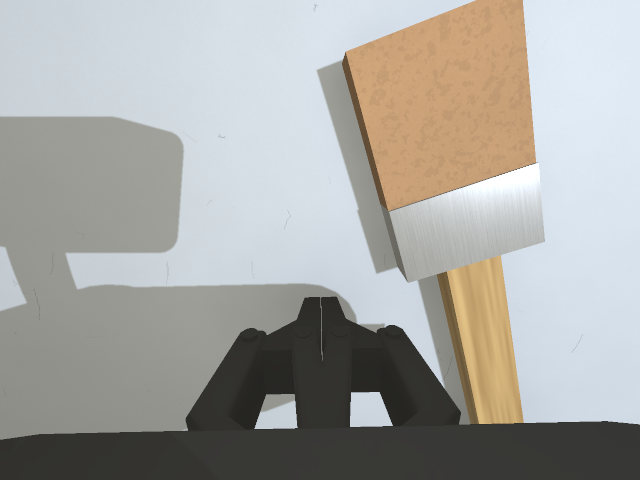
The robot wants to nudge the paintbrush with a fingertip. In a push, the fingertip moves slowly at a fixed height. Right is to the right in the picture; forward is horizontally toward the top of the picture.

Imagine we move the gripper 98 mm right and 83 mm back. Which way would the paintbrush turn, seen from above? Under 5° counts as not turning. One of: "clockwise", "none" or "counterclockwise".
counterclockwise
